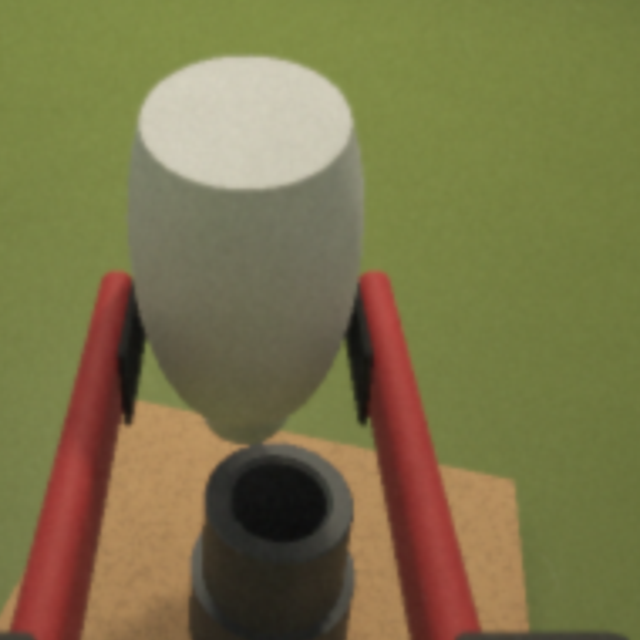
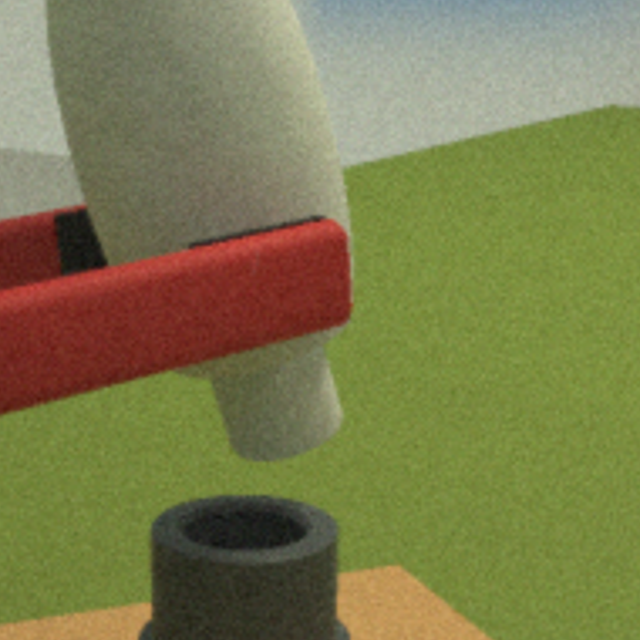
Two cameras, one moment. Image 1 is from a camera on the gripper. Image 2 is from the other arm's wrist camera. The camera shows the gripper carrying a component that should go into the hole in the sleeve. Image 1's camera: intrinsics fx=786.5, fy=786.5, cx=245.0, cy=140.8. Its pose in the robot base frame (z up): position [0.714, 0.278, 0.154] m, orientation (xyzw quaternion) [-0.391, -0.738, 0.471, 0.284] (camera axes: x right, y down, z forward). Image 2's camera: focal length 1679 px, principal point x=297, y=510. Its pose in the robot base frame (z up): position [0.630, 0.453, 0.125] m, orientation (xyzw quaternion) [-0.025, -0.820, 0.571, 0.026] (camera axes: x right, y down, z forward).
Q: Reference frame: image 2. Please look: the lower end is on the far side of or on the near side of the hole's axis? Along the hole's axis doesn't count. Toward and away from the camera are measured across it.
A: Far side
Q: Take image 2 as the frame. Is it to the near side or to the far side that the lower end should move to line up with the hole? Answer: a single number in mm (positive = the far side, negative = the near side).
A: -12
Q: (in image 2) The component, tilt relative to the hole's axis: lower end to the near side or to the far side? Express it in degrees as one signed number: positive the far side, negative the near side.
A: 8
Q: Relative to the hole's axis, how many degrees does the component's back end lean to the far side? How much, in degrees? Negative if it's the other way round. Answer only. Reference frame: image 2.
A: -8
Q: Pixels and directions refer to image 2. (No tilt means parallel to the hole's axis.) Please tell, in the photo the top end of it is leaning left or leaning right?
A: left
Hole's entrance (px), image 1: x=279, y=496
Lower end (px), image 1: x=245, y=404
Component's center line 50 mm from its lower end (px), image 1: x=245, y=217
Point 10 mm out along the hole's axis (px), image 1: x=283, y=453
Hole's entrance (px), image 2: x=244, y=525
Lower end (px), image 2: x=287, y=433
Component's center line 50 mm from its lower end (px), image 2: x=190, y=102
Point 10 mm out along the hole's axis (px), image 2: x=245, y=458
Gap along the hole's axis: 10 mm
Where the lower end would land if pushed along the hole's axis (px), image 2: x=286, y=496
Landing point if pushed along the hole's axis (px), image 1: x=242, y=444
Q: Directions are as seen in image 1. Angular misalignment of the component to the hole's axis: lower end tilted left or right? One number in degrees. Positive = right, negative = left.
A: 1
